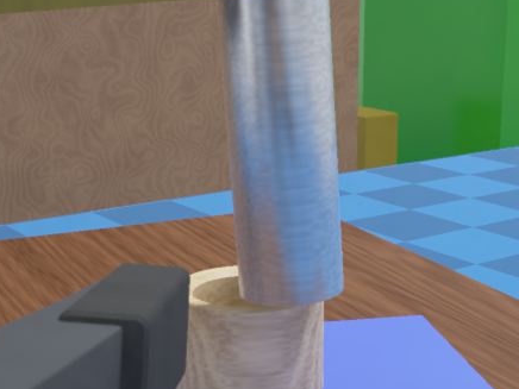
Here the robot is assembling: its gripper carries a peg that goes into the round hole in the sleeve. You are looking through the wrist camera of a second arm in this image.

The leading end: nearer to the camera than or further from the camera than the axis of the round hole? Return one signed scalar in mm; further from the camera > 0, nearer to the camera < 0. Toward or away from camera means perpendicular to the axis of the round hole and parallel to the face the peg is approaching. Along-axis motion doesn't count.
-19.4
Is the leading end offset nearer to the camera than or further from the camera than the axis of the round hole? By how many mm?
Nearer, 19.4 mm
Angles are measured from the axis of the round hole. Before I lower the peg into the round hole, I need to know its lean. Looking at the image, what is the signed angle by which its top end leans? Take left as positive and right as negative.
4°
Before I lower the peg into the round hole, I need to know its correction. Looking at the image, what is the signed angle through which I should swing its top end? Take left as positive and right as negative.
-4°
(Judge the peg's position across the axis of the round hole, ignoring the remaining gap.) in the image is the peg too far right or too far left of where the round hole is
too far right
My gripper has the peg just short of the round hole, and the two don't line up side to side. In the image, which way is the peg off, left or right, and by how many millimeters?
Right, 9.9 mm
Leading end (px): (291, 289)
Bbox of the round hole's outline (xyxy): [192, 270, 305, 304]
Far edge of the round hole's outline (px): (249, 270)
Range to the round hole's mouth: 25.6 cm
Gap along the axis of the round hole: 5.6 mm
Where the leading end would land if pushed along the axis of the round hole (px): (291, 313)
